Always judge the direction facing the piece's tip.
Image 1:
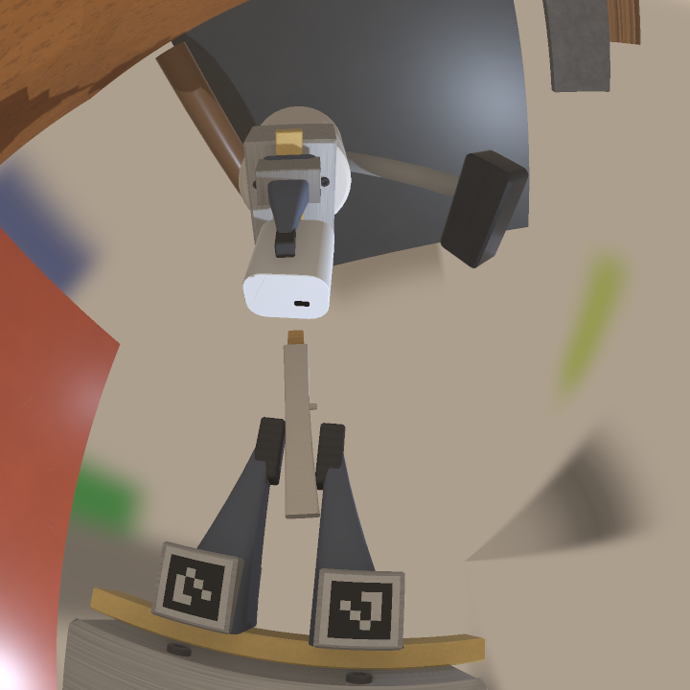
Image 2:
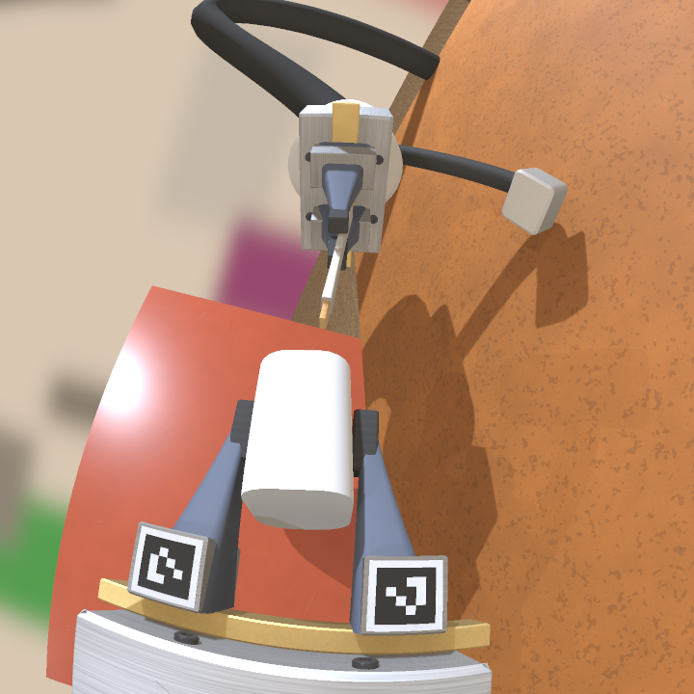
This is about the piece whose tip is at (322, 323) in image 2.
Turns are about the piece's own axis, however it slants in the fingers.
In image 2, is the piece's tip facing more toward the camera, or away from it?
toward

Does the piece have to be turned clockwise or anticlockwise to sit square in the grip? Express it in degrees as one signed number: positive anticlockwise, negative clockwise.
0.6

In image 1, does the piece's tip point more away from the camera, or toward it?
away
